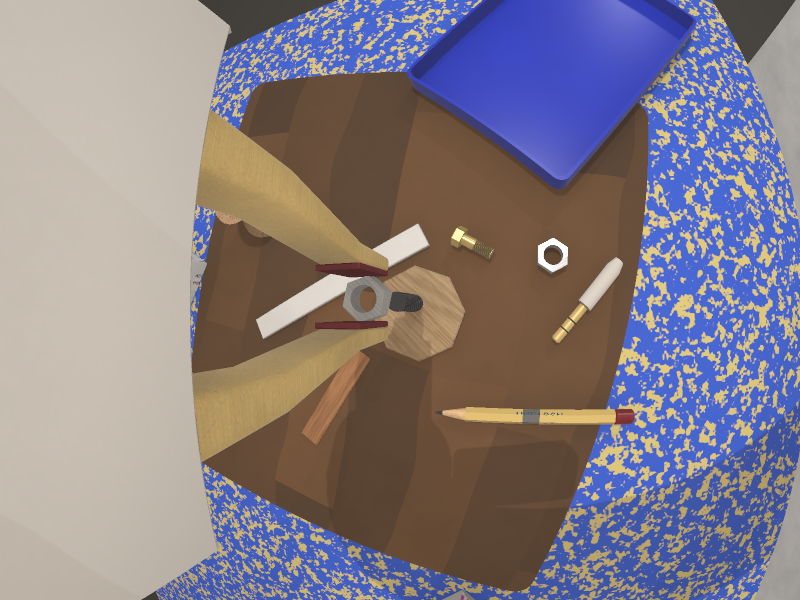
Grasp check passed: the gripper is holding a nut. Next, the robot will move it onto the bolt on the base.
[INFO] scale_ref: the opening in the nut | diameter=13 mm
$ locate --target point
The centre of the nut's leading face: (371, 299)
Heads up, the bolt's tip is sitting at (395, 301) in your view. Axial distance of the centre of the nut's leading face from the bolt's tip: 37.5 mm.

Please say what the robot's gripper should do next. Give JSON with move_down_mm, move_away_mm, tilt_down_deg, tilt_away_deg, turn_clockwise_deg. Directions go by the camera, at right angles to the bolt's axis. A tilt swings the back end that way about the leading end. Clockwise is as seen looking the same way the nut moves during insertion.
{"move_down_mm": 0.0, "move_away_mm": 0.0, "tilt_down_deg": 0, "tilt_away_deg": 0, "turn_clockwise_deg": 0}
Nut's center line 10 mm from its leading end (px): (363, 298)
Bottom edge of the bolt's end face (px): (395, 311)
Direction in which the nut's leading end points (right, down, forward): [0.31, 0.00, 0.95]
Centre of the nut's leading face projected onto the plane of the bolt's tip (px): (395, 301)
